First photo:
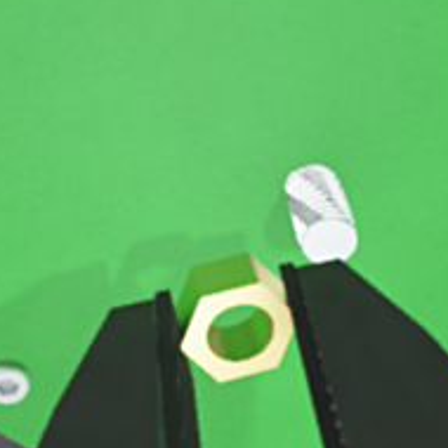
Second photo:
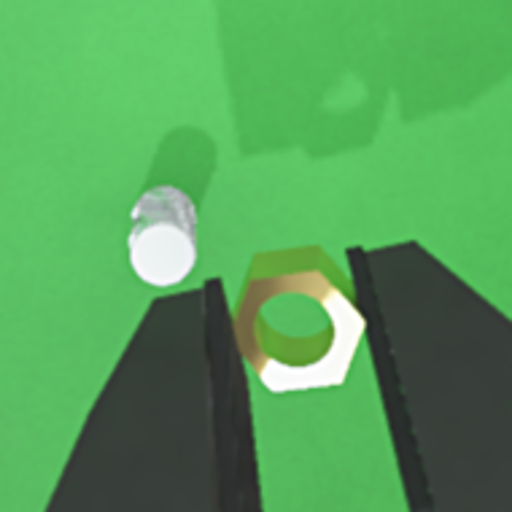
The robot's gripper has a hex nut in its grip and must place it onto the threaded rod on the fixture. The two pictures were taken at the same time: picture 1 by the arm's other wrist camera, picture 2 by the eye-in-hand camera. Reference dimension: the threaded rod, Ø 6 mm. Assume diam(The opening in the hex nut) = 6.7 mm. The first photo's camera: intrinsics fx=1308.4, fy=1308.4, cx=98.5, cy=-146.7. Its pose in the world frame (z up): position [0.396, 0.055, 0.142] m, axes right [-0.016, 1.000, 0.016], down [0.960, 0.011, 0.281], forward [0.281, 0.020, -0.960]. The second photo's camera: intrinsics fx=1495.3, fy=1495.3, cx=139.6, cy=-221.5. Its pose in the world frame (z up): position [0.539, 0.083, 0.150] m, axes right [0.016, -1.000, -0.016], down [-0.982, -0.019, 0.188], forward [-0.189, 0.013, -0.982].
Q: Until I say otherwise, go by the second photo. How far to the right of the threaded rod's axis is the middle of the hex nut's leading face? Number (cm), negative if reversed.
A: 1.2
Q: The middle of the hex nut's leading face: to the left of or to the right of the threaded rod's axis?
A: Right
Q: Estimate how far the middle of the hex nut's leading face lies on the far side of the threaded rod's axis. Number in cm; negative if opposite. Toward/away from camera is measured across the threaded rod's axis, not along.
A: 0.1
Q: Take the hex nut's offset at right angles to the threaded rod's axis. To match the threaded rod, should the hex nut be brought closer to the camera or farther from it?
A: Closer
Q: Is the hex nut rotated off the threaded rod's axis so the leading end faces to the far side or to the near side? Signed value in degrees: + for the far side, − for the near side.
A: -3
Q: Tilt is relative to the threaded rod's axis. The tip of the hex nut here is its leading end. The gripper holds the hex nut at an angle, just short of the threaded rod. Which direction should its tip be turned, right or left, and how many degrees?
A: Left, 6 degrees
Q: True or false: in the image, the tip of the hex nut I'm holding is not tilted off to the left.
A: True
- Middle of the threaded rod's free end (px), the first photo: [329, 242]
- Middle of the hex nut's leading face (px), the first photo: [227, 297]
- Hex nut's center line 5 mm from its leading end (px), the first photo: [239, 332]
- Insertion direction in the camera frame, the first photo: [-0.04, -0.37, 0.93]
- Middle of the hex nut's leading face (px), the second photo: [297, 300]
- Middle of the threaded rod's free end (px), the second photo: [162, 254]
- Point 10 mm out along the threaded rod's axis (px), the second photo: [159, 303]
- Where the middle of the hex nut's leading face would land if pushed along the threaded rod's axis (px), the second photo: [291, 260]
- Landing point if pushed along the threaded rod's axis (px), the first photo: [217, 242]
